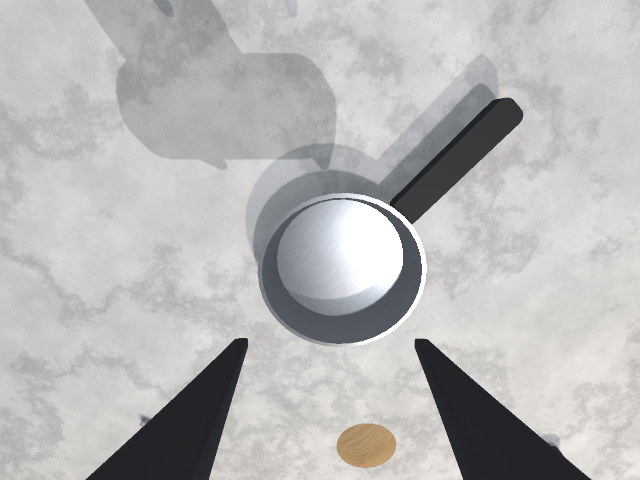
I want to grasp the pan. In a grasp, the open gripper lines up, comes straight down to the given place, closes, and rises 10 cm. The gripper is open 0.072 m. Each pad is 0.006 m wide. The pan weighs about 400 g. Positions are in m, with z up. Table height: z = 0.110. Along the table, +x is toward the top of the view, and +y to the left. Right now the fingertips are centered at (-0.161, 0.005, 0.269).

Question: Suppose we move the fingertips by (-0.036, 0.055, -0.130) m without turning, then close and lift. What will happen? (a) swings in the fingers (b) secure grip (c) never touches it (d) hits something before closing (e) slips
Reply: a
